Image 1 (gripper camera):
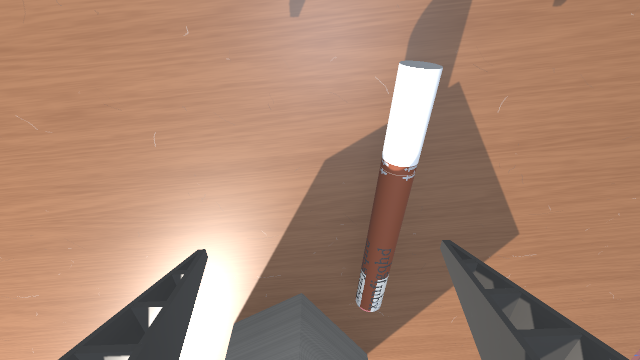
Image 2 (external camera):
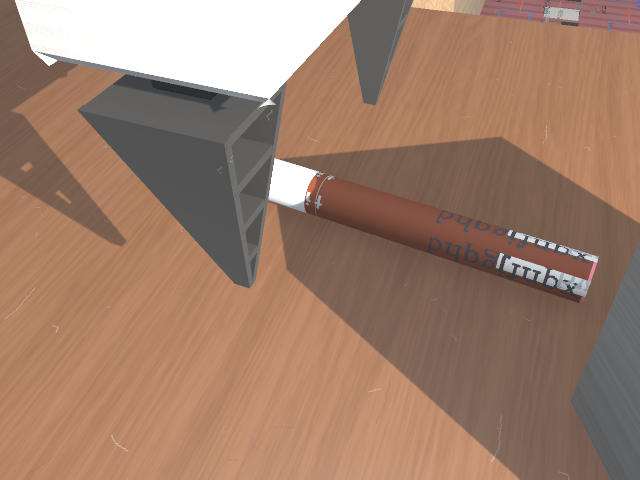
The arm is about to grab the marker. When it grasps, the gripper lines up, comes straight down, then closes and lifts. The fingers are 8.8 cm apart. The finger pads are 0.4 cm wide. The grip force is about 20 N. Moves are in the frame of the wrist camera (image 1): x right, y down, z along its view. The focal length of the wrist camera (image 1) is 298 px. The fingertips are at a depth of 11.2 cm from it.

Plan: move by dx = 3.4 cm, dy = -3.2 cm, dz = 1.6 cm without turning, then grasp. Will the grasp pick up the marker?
No.

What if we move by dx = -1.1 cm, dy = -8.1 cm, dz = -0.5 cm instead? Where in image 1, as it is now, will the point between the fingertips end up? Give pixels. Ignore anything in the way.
(294, 26)

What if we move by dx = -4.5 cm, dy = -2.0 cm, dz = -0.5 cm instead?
(198, 196)

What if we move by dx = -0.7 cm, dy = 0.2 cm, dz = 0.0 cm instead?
(304, 254)
